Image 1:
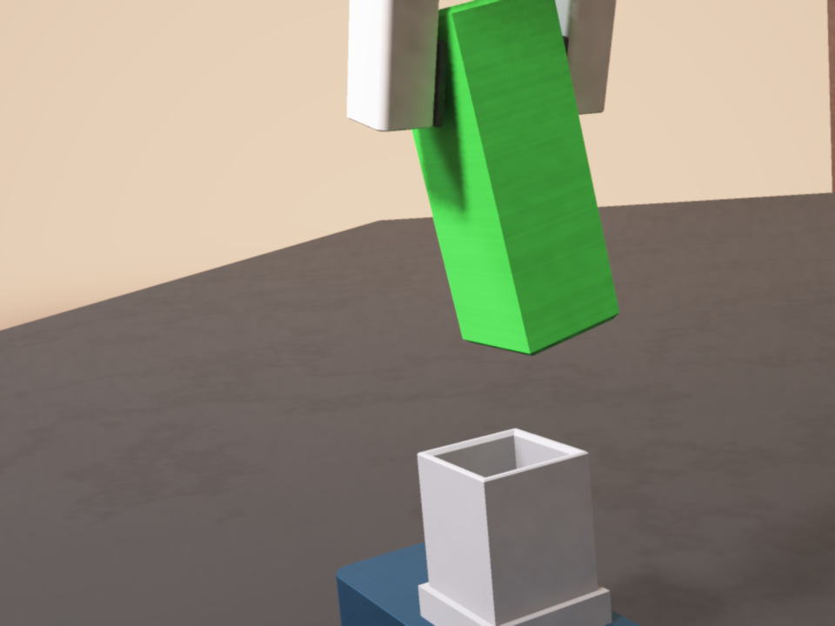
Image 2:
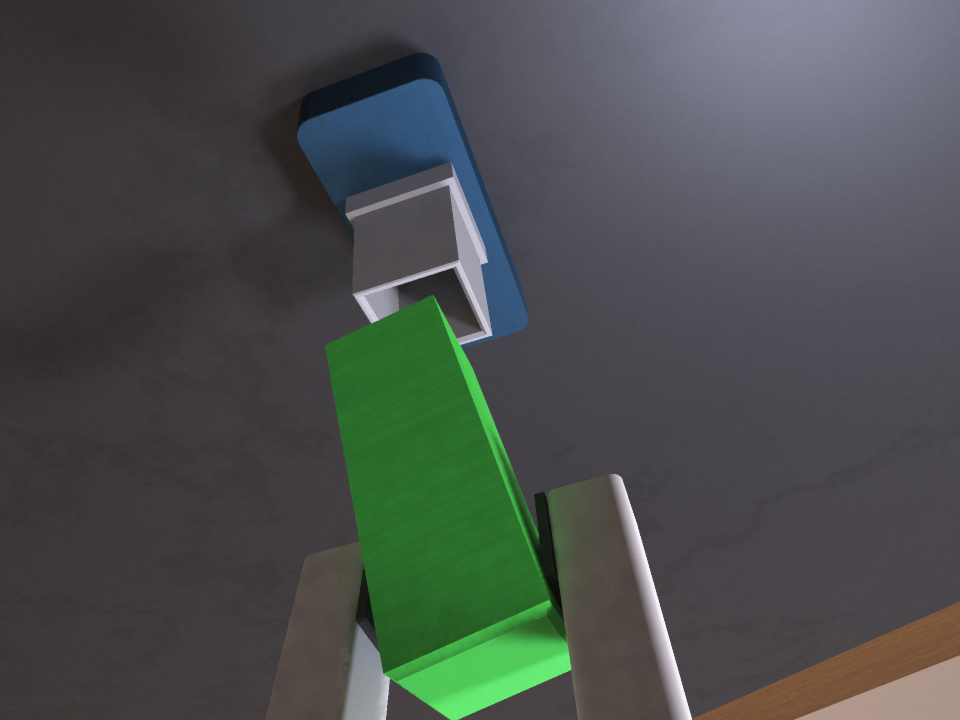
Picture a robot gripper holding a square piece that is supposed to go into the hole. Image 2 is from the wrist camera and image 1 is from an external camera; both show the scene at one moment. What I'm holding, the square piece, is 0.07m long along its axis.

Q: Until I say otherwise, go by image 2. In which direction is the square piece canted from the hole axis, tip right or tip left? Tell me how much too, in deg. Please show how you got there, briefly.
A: Tip at [401, 353]
50 mm back along its center line: [460, 553]
If it were straight, that would be at [410, 572]
The difference has a component of 51.8 px right
At about 6.09 px/mm, that's 51.8 / 6.09 = 8.5 mm
Its rear end leans asin(8.5 / 50) = 10° that way, so its tip points left
Answer: 10° left
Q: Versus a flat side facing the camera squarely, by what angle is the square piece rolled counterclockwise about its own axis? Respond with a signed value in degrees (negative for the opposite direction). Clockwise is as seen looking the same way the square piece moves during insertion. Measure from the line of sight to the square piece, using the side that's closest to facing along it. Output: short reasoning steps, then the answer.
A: Across its tip, its midline runs from [356, 375] to [447, 332]
Square to the camera, that would run from [352, 368] to [450, 339]
So it's rolled about 12° counterclockwise
Answer: 12
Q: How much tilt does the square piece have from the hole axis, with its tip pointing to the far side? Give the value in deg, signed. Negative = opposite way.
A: 4
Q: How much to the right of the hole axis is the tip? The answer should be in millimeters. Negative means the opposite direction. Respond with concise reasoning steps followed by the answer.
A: Tip at [401, 353], hole at [425, 316]
Gap along the axis ≈ 31.3 mm
Pushed straight in, it lands at [398, 261]
Its miss has a component of 24.0 px left
Scale that way ≈ 3.91 px/mm
Offset = 24.0 / 3.91 = 6.1 mm
Answer: -6.1
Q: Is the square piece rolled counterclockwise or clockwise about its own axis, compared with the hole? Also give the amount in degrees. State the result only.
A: 1° counterclockwise
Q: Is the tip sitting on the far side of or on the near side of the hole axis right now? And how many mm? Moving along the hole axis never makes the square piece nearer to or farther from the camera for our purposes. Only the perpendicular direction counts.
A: 19.1 mm to the near side
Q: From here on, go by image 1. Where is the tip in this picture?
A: [540, 331]
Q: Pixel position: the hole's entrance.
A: [501, 452]
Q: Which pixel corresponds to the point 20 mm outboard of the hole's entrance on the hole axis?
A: [494, 369]
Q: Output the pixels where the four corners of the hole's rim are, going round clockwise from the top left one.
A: [429, 452], [513, 431], [574, 451], [486, 475]
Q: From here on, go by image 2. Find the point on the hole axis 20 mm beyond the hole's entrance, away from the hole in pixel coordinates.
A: [429, 372]
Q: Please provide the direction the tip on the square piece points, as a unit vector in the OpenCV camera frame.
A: [-0.27, -0.66, 0.70]
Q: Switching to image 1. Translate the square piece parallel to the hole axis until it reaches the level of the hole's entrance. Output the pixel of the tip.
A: [550, 471]
